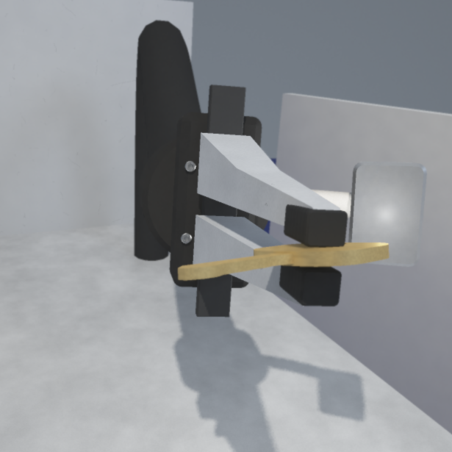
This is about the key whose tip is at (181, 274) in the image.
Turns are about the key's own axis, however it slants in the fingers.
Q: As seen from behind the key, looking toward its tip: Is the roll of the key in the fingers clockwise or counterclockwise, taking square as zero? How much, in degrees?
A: clockwise, 9.5 degrees
